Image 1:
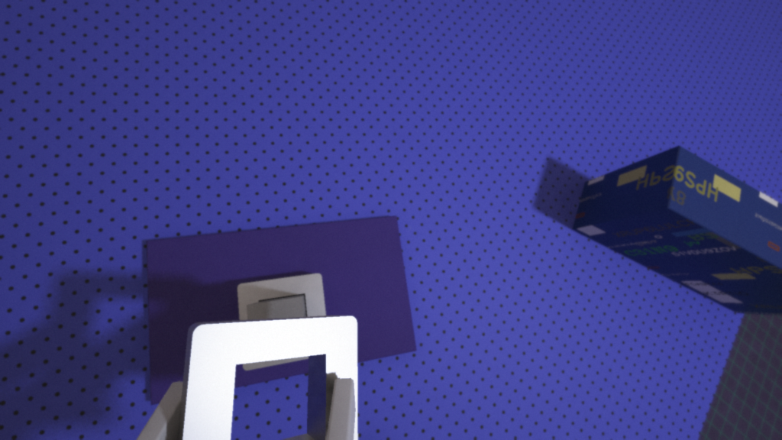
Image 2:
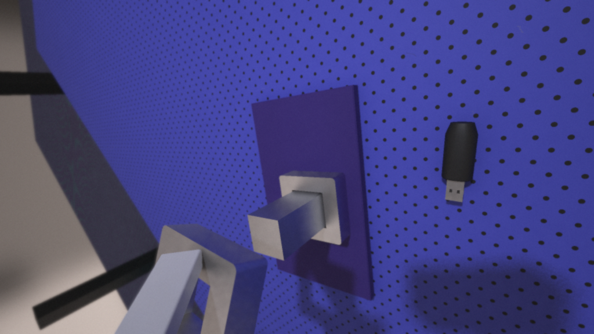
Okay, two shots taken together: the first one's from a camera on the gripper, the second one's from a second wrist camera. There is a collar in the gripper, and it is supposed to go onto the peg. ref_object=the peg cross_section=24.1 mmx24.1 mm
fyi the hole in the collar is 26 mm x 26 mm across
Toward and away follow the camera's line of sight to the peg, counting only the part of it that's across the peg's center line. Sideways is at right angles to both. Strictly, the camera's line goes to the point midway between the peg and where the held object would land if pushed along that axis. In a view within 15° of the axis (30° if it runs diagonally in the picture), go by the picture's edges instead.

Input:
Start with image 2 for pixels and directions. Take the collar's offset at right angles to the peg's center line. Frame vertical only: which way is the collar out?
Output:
Toward the bottom
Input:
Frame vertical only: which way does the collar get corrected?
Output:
Toward the top
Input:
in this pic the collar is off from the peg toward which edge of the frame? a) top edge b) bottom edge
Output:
b
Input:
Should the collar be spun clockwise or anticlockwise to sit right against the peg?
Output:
anticlockwise
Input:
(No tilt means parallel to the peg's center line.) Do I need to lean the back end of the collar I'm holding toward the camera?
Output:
No.
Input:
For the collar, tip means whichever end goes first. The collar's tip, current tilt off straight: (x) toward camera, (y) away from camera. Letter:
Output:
y
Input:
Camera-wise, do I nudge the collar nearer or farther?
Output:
farther
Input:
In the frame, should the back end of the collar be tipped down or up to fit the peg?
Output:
down
